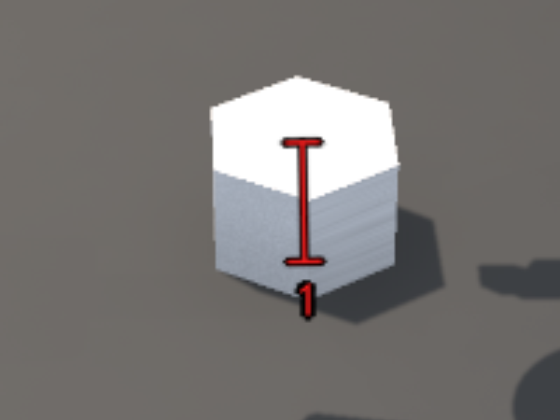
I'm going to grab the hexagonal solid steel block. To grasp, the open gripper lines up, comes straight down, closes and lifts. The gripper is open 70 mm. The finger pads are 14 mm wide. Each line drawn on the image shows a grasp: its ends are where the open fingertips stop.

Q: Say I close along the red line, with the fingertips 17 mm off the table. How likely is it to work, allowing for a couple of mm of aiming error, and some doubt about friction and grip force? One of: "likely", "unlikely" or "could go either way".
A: unlikely
